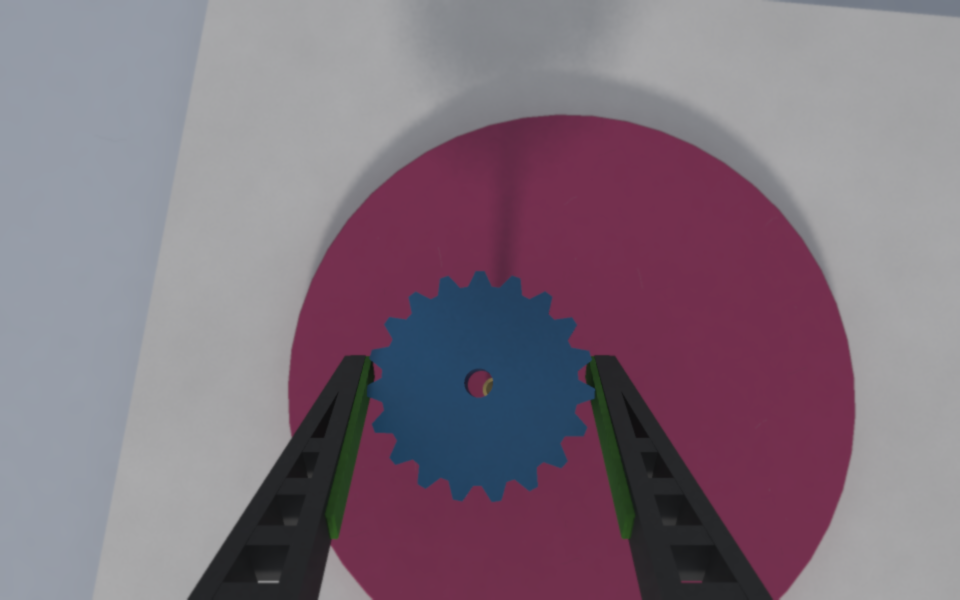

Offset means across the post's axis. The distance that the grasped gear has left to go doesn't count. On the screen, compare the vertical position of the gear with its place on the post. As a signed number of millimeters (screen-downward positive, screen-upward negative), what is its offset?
-1 mm
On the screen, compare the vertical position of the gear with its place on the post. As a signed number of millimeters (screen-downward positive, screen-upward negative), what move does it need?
+1 mm
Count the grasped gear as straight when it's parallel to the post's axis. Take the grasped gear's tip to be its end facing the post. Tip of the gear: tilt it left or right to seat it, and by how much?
Left by 3°
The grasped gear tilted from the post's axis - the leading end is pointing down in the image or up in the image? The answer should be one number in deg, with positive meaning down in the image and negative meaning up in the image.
2
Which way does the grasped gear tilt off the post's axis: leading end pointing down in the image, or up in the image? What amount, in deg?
2° down
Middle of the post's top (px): (494, 389)
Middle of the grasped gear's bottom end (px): (481, 384)
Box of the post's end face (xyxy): [486, 380, 503, 398]
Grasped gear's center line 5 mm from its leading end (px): (479, 383)
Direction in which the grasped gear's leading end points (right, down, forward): [0.08, 0.18, 0.98]
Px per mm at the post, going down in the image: 4.7
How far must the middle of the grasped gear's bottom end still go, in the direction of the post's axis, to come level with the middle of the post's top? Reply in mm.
Can't tell exactly from nearly end-on: about 0 to 12 mm. A side view would settle it.
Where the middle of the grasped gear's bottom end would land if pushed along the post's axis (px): (482, 384)
